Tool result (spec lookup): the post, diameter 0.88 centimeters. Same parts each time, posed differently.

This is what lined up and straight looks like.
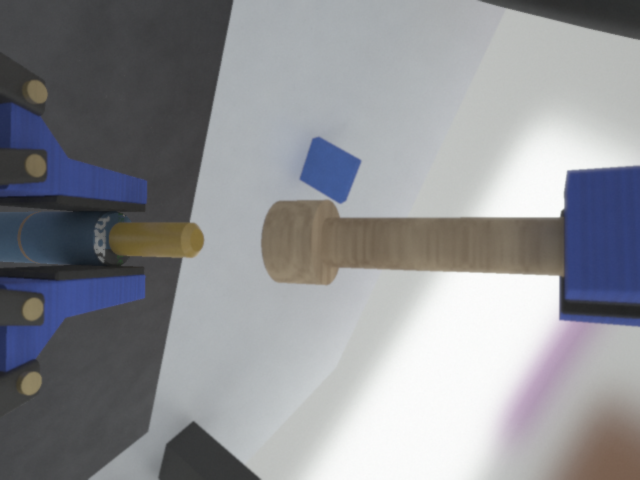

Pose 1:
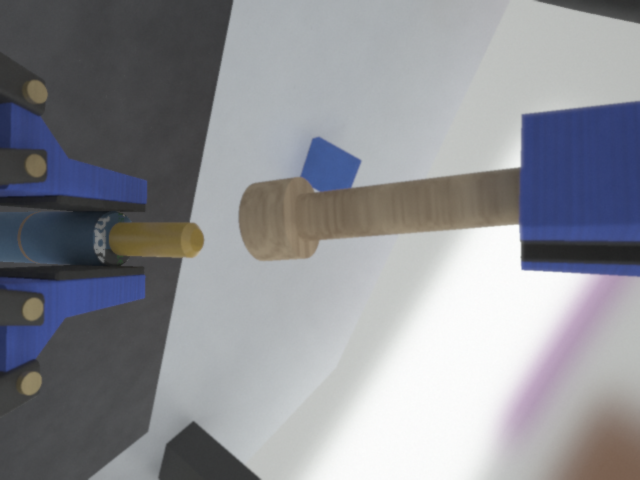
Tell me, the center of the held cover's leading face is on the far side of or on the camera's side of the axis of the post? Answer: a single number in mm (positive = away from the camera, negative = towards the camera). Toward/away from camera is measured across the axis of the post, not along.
2.9
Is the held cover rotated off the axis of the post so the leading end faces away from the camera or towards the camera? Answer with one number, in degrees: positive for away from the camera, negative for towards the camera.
2.7

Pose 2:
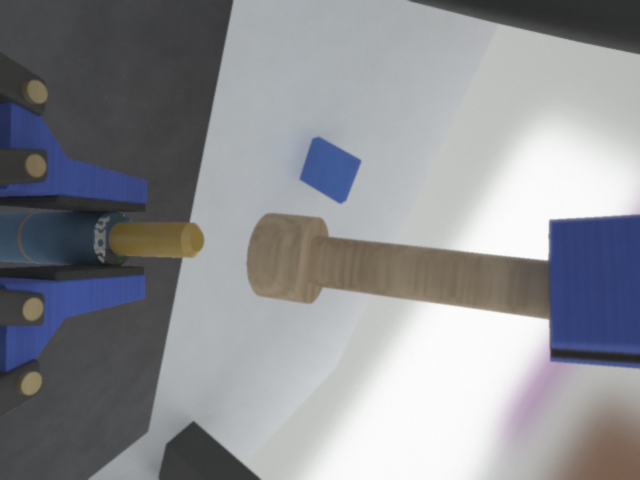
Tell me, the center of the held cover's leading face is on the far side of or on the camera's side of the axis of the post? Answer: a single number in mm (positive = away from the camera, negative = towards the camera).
-3.4
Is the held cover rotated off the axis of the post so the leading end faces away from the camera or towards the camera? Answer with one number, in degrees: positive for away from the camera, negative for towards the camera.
-2.8

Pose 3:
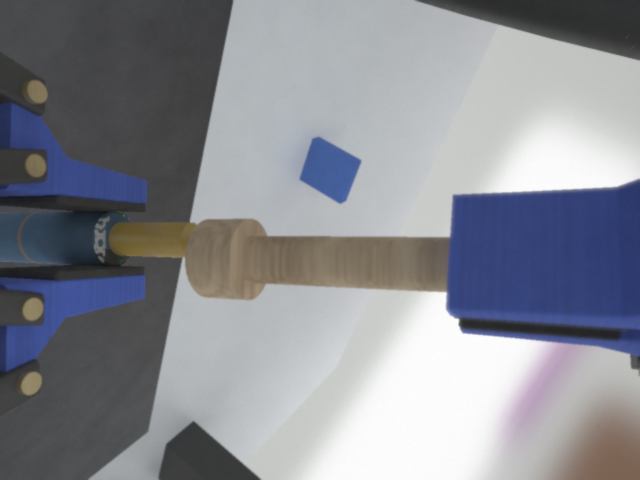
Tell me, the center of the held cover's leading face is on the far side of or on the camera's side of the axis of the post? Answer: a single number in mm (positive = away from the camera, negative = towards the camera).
-1.6
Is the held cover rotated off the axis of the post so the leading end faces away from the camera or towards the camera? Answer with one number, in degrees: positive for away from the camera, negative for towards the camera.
0.2

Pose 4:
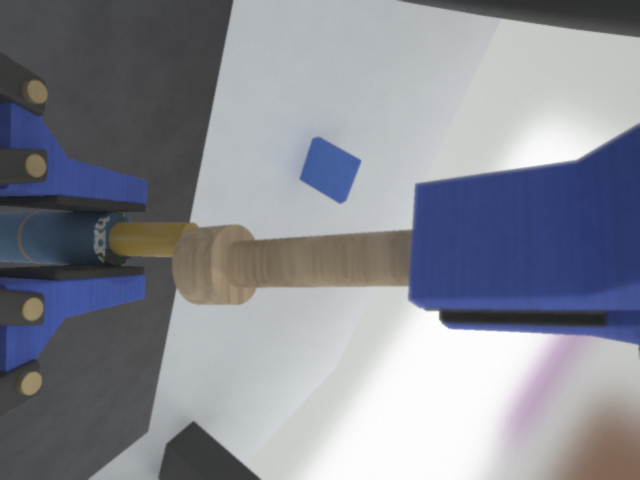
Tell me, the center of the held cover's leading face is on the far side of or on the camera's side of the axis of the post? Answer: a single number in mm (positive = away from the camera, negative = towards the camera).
-0.5
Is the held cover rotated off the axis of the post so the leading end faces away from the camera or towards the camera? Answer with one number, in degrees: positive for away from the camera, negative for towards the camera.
6.4

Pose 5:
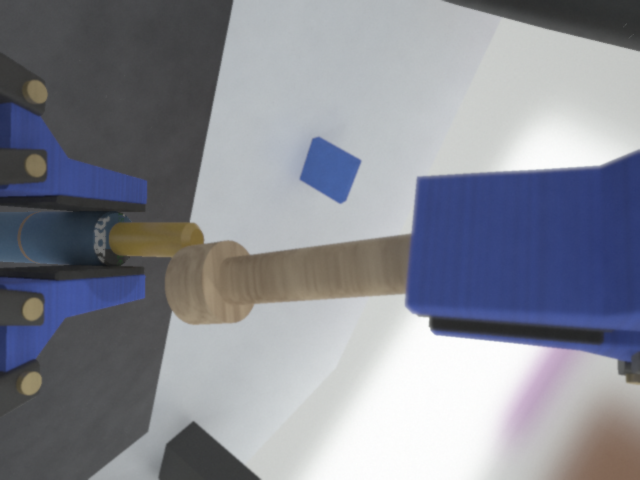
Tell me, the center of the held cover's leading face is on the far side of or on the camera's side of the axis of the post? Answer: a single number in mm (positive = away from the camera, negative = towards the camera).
-2.8
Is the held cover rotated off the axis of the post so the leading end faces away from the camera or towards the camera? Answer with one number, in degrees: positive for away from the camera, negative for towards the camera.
8.9

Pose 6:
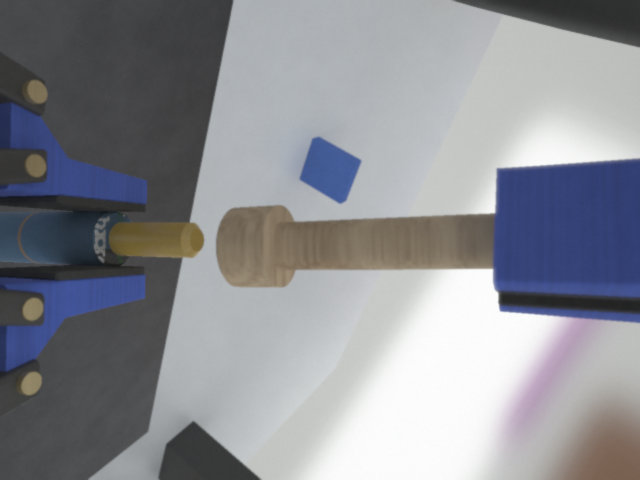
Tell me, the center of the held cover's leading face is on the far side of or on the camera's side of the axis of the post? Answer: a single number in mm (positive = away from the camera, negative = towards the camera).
-0.6
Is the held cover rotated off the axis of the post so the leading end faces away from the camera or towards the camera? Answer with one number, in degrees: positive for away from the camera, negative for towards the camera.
-1.0

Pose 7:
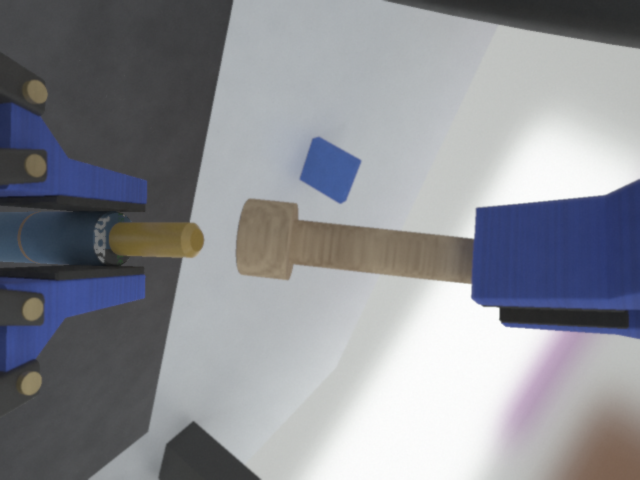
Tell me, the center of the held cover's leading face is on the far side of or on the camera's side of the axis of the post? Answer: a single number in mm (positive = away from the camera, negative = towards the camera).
3.4
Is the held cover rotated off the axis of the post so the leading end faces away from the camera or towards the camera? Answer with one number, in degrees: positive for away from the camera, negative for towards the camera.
-18.6
